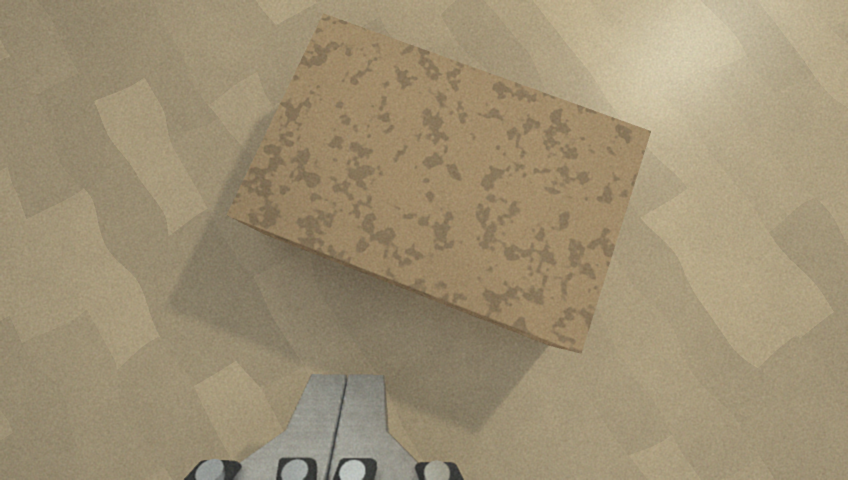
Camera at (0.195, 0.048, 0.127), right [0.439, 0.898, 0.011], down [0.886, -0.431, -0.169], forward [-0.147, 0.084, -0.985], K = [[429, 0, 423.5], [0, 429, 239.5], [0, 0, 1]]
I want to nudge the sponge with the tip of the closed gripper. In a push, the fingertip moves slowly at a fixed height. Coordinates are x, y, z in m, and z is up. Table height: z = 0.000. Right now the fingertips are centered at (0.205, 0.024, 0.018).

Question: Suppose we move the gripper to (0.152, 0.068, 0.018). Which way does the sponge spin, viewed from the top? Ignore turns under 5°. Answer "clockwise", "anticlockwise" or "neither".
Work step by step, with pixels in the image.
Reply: The push goes from (349, 396) to (416, 135).
In the image, it goes mostly up.
The center of mass is at (441, 187). Projected to the push's height, it's at (442, 181).
The push's line passes left of the center of mass.
Pushing up, left of the center of mass, turns it clockwise.
Answer: clockwise
